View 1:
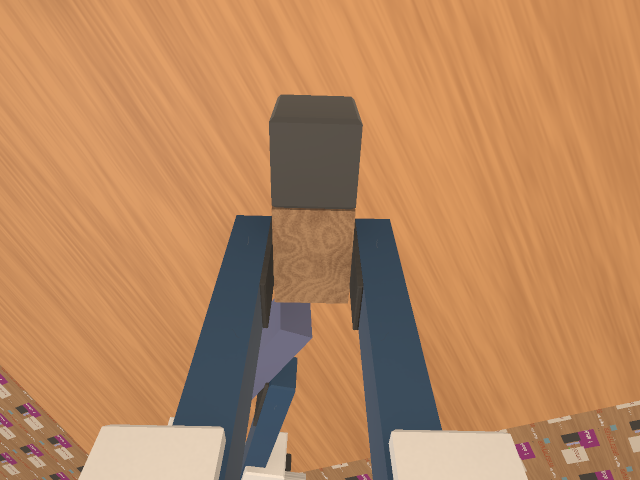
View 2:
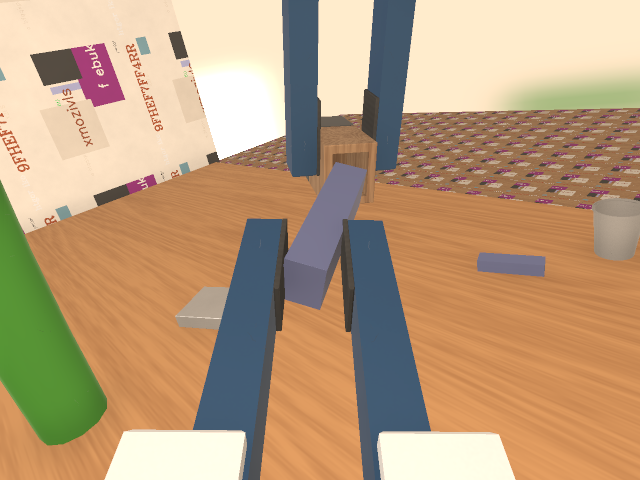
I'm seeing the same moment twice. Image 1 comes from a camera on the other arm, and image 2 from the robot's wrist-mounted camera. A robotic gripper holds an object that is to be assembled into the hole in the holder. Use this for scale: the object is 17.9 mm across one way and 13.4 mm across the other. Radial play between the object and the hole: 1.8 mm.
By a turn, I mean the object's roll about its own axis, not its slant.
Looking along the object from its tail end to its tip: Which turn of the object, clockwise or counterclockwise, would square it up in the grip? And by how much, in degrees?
Counterclockwise, 6 deg
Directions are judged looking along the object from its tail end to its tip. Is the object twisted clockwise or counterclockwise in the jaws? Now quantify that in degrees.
Clockwise, 6 deg
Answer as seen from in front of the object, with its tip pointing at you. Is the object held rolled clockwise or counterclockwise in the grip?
Counterclockwise
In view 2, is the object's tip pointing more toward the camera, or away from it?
Away
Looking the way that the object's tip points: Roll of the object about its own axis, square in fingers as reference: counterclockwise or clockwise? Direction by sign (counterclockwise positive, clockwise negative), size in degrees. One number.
-6
